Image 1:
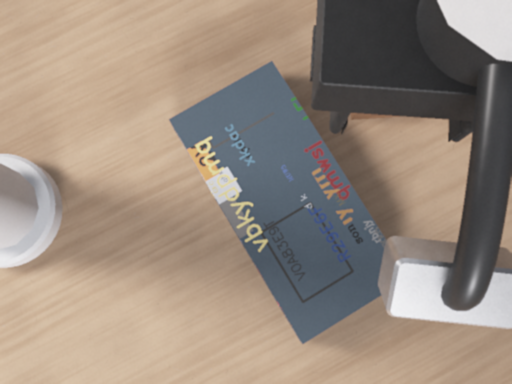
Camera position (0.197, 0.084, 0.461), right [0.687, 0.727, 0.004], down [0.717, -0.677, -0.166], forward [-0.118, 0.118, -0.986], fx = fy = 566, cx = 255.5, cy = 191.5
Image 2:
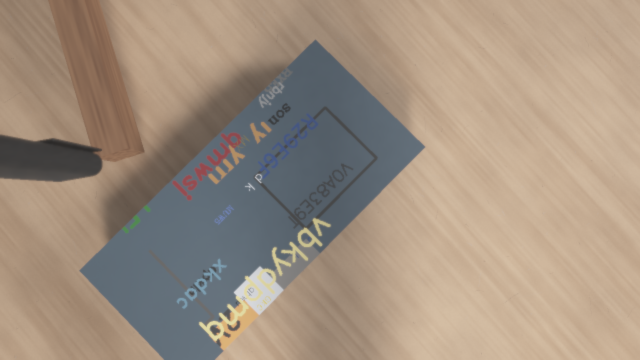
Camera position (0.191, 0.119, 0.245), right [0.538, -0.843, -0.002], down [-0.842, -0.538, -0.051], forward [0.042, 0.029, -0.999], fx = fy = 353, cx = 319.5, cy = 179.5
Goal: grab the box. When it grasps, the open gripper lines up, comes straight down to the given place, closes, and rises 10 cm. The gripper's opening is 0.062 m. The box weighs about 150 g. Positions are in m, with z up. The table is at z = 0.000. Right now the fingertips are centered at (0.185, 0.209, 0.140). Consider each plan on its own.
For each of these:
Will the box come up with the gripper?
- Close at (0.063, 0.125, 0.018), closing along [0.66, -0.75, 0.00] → No.
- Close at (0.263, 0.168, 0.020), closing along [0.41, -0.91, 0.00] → No.
